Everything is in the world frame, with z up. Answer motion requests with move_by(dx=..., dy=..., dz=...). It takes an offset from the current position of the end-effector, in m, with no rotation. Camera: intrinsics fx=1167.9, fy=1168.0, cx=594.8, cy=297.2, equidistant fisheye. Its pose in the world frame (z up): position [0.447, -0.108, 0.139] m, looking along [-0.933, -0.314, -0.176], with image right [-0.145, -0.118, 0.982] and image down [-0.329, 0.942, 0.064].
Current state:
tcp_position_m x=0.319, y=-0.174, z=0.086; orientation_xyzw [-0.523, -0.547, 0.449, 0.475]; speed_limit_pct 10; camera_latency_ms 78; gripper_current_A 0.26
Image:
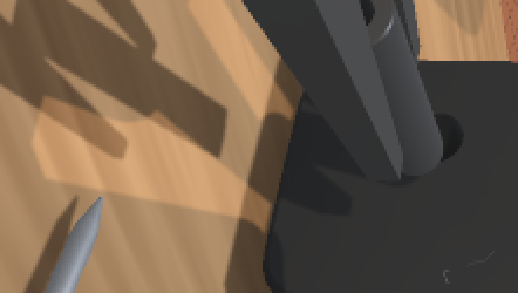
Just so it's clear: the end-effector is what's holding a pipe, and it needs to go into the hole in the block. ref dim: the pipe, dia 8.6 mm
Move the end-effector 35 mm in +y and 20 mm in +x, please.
move_by(dx=0.020, dy=0.035, dz=0.000)
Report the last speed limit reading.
10%
